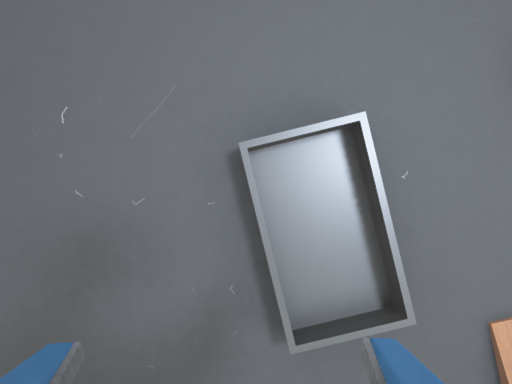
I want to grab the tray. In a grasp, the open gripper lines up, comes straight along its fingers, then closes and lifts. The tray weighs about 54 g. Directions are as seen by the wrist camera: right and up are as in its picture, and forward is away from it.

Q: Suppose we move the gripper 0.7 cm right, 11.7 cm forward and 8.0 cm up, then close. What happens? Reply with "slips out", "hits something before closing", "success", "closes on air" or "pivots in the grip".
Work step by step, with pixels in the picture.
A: Open fingertips: (190, 121) and (315, 119)
Their height above the table: 2.0 cm
Way in: a finger hits the tray at (317, 125).
Answer: hits something before closing

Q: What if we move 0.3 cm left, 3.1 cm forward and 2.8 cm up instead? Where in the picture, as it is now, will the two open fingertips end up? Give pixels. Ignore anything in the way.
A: (116, 228) and (324, 225)

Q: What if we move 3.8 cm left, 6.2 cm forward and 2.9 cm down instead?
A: (60, 356) and (229, 353)

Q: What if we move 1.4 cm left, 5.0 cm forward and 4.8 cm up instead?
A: (107, 172) and (289, 169)
